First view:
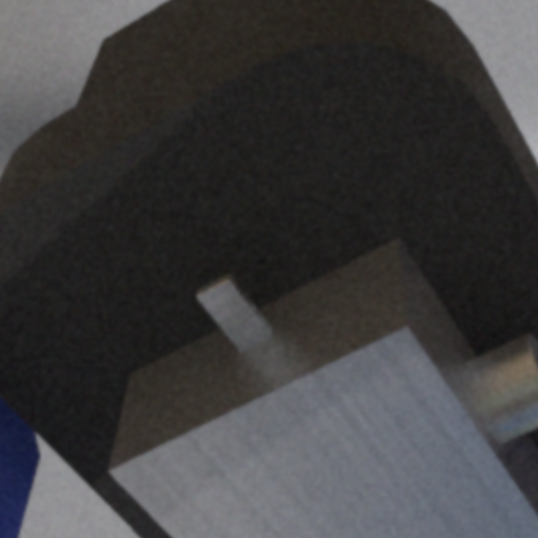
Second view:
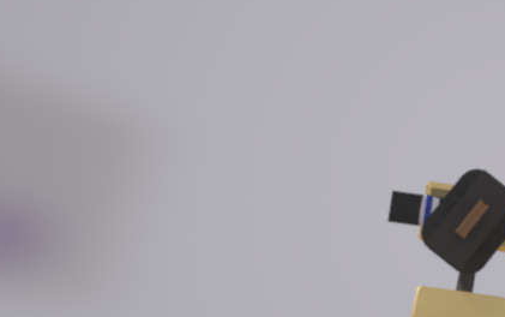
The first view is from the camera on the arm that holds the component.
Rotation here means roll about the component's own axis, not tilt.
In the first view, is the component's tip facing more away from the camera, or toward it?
Away
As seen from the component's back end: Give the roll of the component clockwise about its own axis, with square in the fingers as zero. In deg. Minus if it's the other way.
-30
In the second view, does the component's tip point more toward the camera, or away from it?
Toward
